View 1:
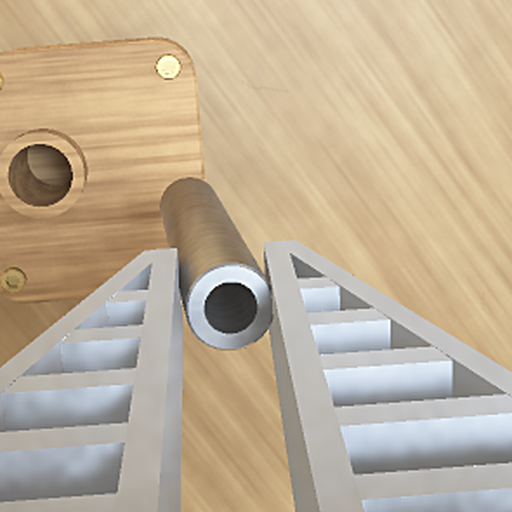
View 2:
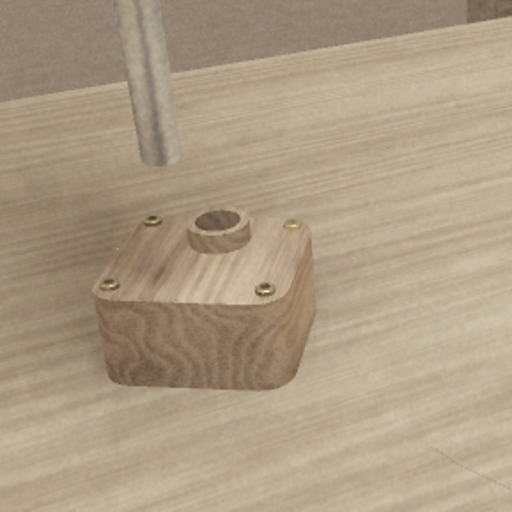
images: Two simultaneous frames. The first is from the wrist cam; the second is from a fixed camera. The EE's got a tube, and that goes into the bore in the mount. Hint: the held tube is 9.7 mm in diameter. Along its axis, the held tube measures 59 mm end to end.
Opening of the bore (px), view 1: (40, 175)
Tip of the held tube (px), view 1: (189, 206)
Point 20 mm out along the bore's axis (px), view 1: (24, 193)
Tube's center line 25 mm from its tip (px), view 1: (202, 238)
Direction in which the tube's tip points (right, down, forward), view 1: [-0.13, -0.14, 0.98]
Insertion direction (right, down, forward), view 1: [-0.07, -0.14, 0.99]
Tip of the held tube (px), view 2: (162, 156)
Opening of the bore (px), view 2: (217, 220)
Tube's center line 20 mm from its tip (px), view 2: (149, 78)
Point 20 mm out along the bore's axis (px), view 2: (209, 154)
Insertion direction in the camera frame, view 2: [0.01, 0.89, 0.45]
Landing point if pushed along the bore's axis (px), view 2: (178, 273)
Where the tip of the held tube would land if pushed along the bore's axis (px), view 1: (187, 175)

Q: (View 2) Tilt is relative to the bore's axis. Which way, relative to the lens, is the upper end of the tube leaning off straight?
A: Toward the lens

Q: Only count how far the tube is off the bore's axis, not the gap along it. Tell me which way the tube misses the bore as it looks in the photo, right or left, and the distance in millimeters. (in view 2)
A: Left, 11.7 millimeters

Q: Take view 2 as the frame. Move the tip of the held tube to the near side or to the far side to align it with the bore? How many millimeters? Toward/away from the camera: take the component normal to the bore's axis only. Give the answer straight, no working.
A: 26.2 mm to the far side

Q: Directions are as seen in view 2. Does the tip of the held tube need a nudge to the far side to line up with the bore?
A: Yes

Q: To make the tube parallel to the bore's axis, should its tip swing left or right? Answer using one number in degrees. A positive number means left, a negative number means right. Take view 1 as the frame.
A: -4

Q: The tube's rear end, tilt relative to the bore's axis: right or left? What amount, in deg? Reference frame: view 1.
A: 4° right
